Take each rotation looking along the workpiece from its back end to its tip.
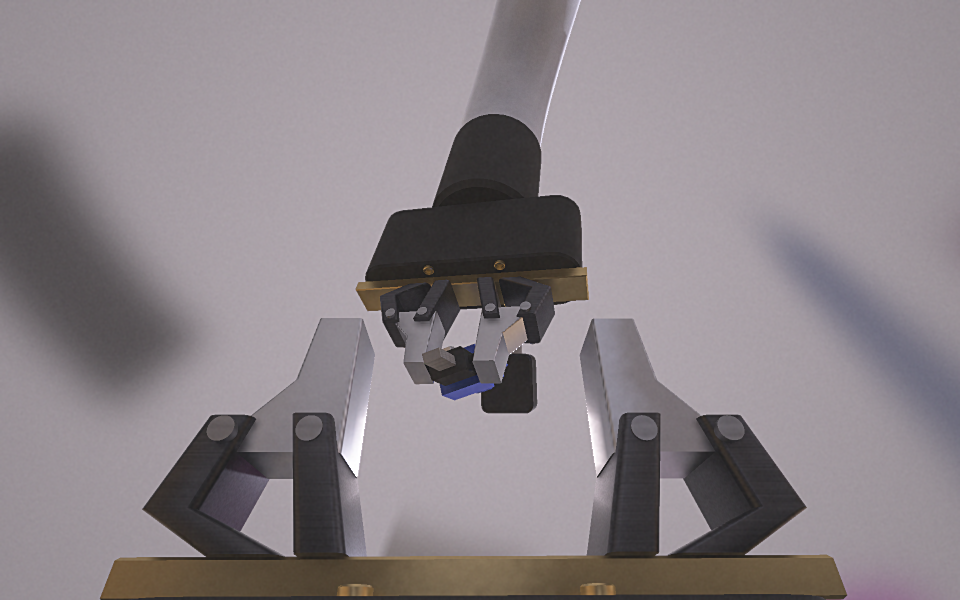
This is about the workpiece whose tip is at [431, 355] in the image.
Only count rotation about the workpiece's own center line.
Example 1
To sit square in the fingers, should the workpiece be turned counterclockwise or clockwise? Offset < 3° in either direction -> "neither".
Counterclockwise
